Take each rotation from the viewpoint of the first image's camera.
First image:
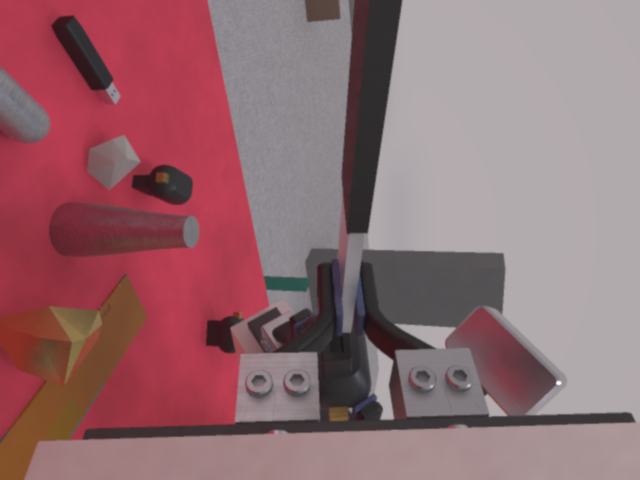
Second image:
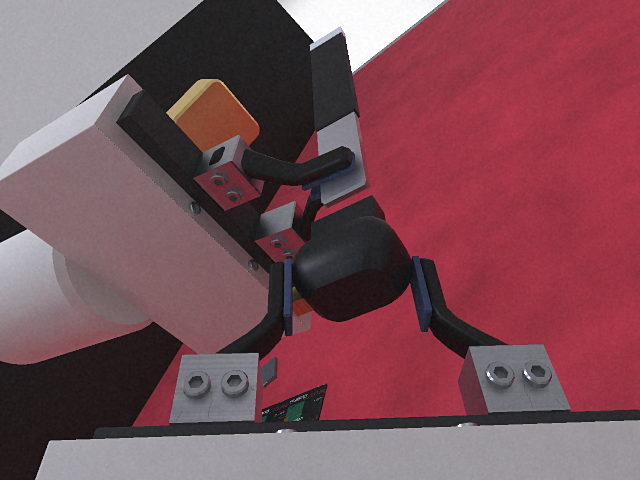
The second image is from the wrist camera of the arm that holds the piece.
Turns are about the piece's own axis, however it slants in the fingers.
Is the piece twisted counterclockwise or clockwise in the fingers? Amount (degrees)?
clockwise, 30 deg
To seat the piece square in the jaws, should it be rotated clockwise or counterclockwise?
counterclockwise
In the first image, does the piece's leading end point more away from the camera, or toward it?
toward
